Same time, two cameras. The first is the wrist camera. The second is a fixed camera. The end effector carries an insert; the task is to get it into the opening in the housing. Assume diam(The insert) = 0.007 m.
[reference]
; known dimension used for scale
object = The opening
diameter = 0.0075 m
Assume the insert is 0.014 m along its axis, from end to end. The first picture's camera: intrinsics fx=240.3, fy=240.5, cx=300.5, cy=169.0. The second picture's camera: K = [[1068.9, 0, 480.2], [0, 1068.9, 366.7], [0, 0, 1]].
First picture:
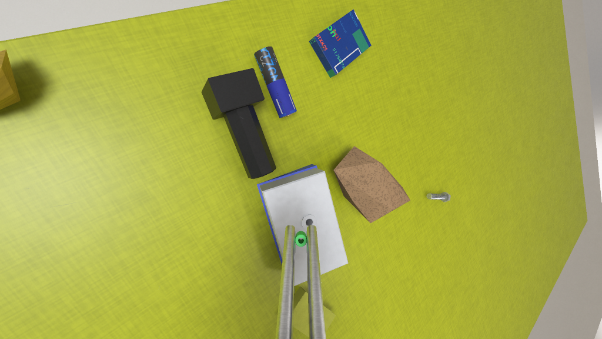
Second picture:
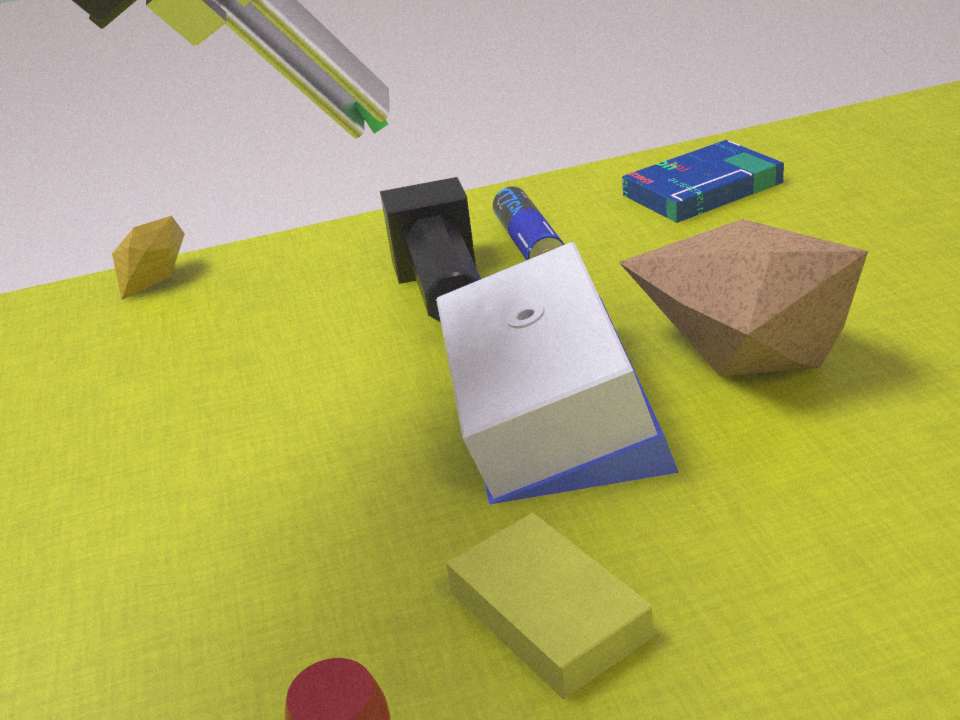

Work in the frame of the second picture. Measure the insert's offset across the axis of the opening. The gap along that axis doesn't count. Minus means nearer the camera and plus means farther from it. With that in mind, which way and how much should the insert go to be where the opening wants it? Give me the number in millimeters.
-30.9 mm

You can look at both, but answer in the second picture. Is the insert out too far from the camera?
Yes

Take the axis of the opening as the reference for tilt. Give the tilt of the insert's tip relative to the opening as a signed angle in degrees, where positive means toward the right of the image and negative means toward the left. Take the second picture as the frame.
+9°

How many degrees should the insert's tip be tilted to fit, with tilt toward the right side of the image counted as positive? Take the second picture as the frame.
-9°

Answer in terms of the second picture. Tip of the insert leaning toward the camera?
Yes

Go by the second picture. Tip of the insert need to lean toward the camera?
No

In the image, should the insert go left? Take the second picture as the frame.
No

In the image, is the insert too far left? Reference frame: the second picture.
Yes

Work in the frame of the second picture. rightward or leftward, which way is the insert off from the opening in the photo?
leftward
